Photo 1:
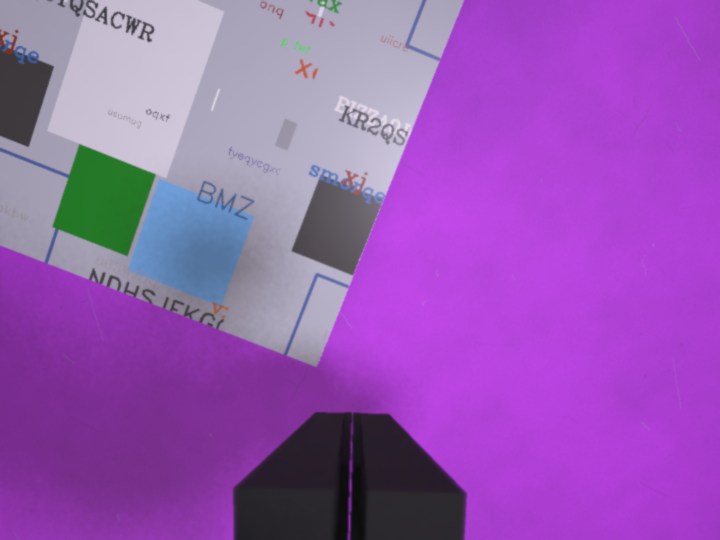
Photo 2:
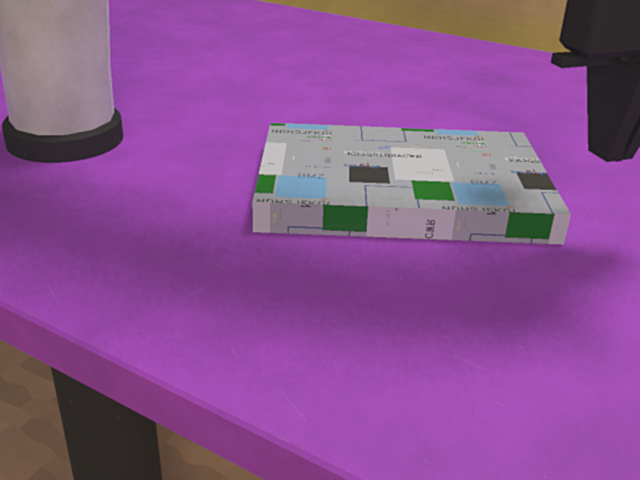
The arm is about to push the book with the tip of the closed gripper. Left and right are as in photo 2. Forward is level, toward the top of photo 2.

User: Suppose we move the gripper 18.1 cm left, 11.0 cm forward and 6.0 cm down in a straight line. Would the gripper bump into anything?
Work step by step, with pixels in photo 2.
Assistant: Path of the gripper's tip: (609, 156) to (305, 162)
Height above the table: 6.3 cm to 0.3 cm
After 15.0 cm, a finger hits the book at (391, 165).
Answer: Yes.
